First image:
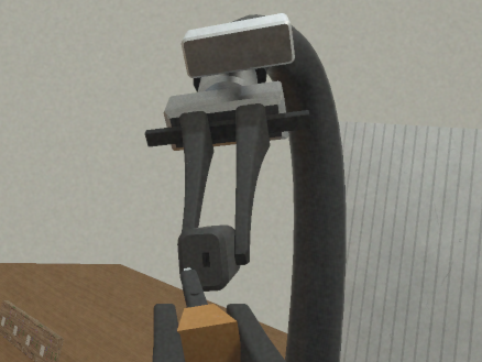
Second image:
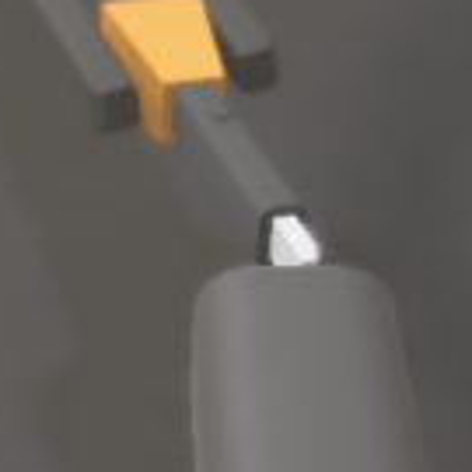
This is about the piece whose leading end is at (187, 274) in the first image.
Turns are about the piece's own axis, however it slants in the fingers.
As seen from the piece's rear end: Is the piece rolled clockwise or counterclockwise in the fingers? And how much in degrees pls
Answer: counterclockwise, 9.4°
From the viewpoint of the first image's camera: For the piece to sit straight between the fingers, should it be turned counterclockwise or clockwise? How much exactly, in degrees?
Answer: clockwise, 9.4°
